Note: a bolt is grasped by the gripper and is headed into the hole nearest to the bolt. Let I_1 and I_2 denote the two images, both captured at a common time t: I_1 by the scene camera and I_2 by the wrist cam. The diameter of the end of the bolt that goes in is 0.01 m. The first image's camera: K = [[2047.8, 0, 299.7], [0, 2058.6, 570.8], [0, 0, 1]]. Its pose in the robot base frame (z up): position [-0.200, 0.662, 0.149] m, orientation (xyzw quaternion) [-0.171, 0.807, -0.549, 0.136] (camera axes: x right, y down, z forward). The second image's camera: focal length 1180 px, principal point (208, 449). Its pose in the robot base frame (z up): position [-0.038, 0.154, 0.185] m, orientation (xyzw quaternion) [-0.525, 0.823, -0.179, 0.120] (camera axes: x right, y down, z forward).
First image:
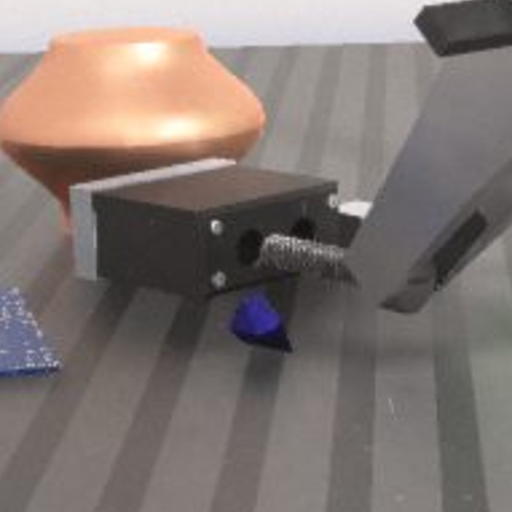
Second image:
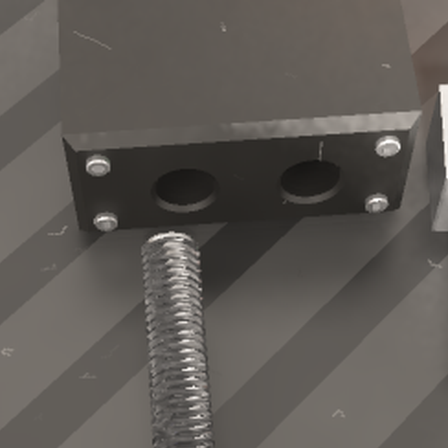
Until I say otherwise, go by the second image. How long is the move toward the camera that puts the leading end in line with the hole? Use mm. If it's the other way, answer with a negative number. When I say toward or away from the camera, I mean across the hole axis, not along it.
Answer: -2
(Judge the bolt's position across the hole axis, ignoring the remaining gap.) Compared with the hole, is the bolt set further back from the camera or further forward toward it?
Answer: Further forward
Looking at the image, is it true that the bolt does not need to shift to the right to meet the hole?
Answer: No
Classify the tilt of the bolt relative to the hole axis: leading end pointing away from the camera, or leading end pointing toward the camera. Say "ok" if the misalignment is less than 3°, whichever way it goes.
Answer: ok
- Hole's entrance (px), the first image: (251, 249)
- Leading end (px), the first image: (272, 250)
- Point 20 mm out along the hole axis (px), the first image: (296, 258)
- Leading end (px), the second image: (170, 247)
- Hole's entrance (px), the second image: (185, 190)
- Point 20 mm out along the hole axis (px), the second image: (193, 285)
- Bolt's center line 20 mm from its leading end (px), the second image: (177, 349)
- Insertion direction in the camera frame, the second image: [-0.08, -0.90, 0.42]
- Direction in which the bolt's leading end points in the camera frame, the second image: [-0.07, -0.91, 0.41]
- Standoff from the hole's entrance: 13 mm
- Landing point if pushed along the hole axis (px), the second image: (165, 185)
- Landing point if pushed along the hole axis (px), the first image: (242, 245)
